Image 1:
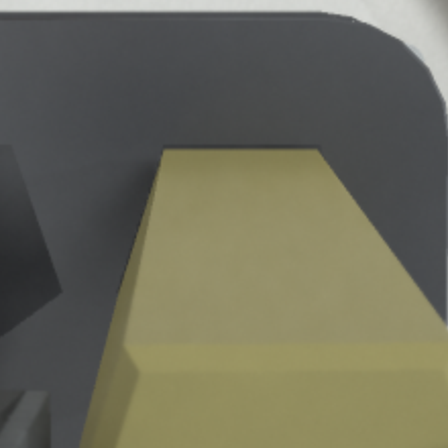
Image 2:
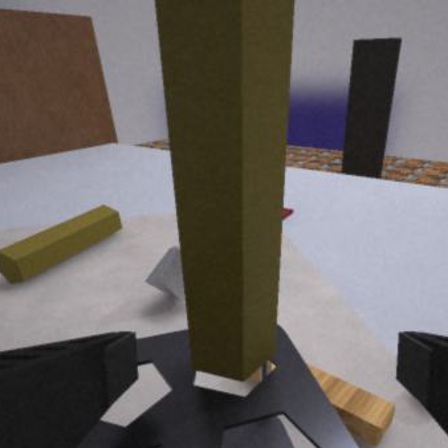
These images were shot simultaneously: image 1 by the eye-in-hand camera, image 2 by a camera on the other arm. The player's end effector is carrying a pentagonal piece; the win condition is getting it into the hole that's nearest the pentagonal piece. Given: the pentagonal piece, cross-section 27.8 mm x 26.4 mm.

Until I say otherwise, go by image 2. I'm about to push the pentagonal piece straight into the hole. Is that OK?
No. Swing the pentagonal piece's back end 3 deg to the left, pivoting on its tip. Then slide it straight in.

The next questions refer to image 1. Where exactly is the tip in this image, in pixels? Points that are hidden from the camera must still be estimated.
(240, 252)

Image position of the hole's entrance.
(241, 252)

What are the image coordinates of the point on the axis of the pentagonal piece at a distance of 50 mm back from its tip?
(253, 331)

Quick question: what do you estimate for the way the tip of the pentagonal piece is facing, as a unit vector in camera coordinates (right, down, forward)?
[-0.05, -0.17, 0.99]

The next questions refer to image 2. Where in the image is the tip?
(231, 356)

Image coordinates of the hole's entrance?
(232, 365)

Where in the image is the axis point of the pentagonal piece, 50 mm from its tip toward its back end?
(228, 208)

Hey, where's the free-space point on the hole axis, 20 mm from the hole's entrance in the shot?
(228, 316)

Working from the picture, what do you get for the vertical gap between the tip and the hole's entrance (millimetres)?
3.8 mm

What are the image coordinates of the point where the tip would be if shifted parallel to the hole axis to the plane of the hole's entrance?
(232, 364)

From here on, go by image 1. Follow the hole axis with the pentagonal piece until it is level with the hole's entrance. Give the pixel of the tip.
(241, 248)

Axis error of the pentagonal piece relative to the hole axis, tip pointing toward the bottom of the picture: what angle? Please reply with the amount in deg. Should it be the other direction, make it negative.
0
